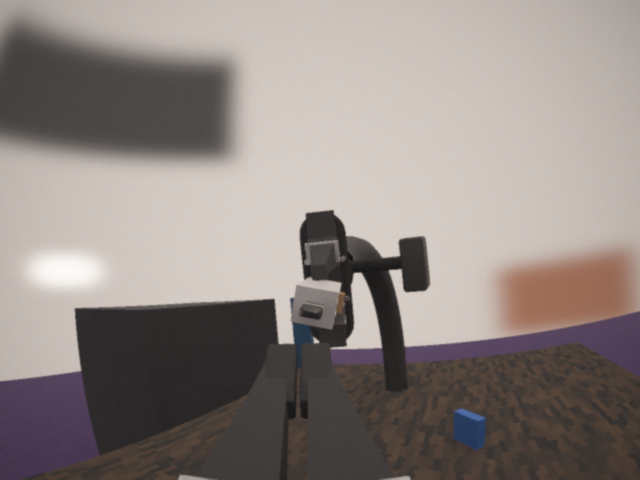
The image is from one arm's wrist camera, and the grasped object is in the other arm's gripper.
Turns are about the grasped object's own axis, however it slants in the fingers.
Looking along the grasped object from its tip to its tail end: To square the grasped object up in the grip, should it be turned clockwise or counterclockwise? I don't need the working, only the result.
Counterclockwise

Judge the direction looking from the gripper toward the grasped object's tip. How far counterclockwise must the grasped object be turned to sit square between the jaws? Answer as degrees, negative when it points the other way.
-15

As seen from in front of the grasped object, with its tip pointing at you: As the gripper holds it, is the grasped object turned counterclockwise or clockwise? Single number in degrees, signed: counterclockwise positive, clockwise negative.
-15

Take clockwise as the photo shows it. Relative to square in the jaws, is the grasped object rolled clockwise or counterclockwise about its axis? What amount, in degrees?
Clockwise, 15 degrees

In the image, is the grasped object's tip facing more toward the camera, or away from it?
Toward
